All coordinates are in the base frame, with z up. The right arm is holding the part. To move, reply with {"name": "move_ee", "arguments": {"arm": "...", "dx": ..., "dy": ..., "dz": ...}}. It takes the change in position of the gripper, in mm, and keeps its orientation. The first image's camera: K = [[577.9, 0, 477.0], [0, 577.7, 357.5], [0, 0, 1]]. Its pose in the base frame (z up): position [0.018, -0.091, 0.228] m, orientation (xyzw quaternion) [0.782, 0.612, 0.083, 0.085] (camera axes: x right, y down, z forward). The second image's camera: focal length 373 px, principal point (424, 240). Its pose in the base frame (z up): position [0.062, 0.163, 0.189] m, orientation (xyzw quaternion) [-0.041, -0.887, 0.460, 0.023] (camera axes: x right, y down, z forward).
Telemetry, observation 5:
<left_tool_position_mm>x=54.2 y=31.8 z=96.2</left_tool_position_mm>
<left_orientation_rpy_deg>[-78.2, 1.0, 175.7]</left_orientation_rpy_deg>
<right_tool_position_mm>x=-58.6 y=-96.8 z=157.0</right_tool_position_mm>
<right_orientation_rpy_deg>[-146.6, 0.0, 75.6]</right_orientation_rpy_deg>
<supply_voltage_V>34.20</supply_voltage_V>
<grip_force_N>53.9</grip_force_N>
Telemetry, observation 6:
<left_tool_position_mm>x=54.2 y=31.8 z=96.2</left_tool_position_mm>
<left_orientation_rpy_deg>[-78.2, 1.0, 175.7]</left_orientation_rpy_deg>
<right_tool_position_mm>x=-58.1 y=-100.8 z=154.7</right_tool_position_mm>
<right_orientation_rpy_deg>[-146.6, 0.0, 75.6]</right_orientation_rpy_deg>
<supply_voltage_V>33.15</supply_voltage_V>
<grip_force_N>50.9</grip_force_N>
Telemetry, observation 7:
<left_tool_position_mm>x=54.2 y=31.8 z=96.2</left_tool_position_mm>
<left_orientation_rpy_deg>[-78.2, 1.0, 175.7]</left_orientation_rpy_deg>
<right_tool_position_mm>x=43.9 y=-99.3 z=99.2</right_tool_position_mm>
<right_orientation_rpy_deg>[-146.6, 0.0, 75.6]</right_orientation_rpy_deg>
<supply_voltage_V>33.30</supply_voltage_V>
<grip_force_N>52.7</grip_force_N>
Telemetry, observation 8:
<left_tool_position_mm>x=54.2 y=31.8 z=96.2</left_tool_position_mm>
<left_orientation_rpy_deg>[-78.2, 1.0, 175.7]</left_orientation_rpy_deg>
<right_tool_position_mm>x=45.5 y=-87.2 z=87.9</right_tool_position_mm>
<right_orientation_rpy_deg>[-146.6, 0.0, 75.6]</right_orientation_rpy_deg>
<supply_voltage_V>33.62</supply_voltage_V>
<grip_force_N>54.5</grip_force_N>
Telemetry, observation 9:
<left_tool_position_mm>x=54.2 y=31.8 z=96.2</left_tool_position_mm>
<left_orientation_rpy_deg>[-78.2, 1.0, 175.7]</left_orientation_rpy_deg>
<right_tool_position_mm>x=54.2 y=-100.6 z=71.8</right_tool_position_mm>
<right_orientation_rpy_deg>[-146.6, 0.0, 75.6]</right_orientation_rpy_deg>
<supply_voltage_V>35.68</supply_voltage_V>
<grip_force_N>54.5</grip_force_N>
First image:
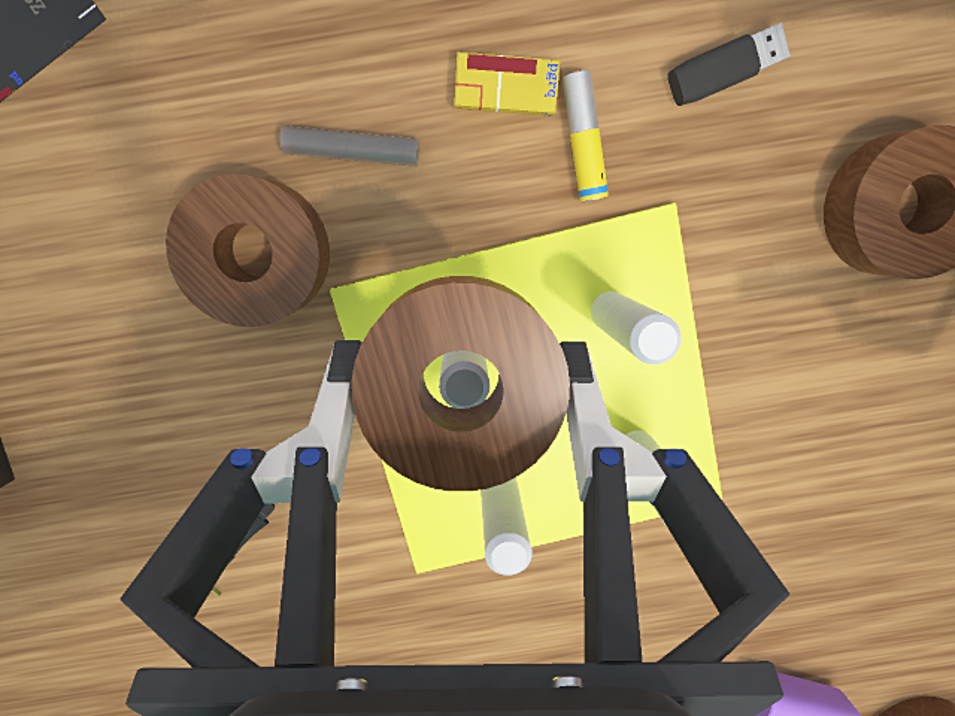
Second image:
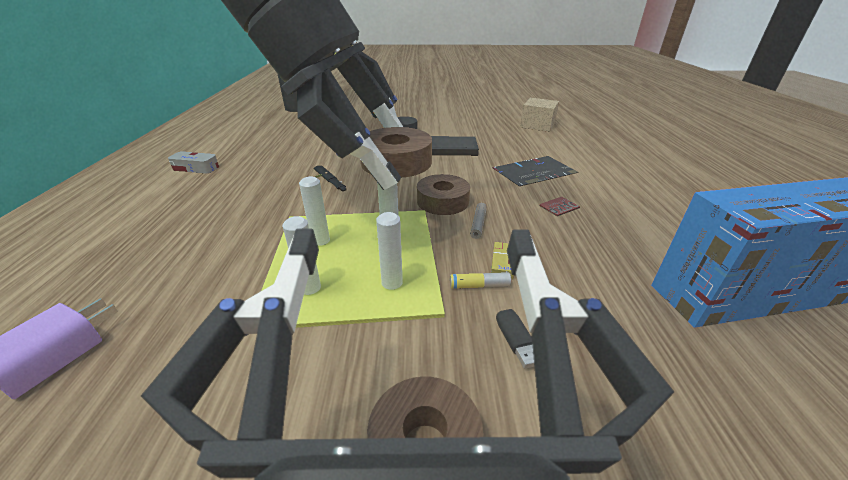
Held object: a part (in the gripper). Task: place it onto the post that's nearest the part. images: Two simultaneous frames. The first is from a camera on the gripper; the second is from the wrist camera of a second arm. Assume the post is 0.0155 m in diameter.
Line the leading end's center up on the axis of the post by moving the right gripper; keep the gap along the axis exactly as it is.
{"name": "move_ee", "arguments": {"arm": "right", "dx": 7.9, "dy": -1.0, "dz": 0.0}}
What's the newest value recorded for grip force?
54.5 N
